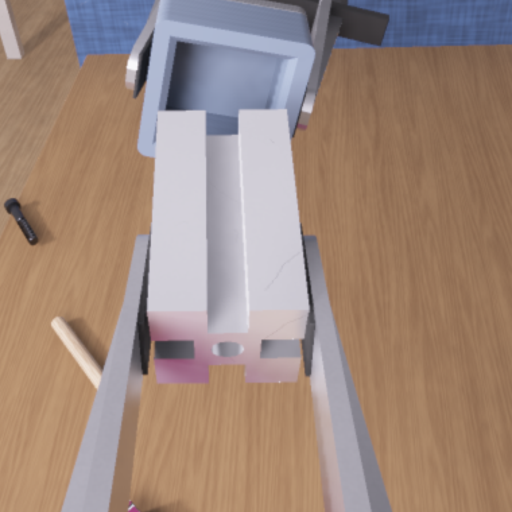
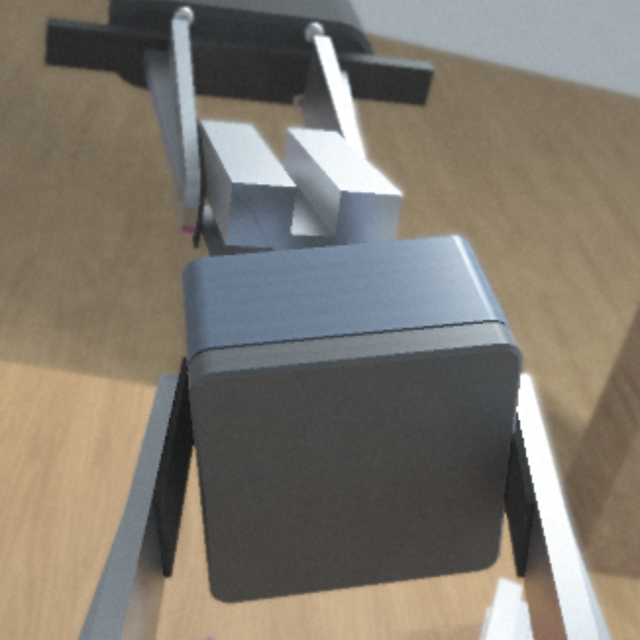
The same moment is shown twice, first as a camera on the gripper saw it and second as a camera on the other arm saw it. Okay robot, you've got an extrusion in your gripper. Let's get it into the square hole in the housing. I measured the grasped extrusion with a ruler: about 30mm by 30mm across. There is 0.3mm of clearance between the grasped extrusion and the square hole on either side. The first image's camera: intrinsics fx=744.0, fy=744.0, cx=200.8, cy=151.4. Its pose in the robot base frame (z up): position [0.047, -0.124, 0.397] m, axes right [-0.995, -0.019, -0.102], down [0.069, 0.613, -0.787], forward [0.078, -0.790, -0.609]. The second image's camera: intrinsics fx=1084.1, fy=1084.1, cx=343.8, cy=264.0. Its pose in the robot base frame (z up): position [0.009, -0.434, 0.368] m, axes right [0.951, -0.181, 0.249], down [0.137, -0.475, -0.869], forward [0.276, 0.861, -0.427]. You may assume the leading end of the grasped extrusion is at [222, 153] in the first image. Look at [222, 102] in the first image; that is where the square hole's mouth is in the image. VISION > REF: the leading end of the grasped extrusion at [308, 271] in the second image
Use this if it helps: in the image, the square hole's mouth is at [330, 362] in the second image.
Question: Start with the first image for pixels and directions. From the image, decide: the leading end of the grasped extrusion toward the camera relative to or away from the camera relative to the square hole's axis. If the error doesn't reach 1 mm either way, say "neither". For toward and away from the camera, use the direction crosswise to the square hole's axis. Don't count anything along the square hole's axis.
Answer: neither

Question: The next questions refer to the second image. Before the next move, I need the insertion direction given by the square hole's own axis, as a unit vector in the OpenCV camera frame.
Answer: [0.16, 0.55, -0.82]

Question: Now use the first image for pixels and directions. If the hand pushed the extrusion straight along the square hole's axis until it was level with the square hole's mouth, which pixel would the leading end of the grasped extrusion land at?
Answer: [222, 102]

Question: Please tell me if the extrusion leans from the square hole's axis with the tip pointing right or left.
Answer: left

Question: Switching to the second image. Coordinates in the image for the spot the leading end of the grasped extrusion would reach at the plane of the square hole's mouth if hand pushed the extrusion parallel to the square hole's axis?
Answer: [330, 362]

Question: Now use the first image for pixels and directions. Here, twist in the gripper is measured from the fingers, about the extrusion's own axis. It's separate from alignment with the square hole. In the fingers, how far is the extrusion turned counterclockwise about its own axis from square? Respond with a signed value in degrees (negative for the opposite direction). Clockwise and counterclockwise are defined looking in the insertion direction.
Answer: 0

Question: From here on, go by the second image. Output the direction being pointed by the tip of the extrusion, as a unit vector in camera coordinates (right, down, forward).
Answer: [0.22, 0.32, -0.92]

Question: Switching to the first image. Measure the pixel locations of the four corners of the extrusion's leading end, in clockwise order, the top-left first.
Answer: [157, 111], [286, 109], [279, 191], [164, 192]

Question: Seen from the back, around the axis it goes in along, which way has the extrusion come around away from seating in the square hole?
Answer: Counterclockwise

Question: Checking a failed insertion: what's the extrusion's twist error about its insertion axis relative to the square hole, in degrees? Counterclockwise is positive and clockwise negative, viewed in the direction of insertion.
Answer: 11°

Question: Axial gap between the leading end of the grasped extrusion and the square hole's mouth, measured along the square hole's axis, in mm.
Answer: 25.8 mm

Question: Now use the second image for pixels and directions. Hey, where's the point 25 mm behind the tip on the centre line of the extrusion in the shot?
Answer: [283, 229]

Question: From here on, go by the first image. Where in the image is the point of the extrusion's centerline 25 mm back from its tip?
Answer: [224, 235]

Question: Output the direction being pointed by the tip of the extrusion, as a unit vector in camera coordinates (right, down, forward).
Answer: [0.00, -0.74, 0.67]

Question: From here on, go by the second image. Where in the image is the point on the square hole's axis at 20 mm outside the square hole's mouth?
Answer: [312, 290]

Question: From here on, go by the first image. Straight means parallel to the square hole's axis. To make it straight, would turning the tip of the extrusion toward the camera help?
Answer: No

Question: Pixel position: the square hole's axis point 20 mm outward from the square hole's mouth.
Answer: [222, 141]
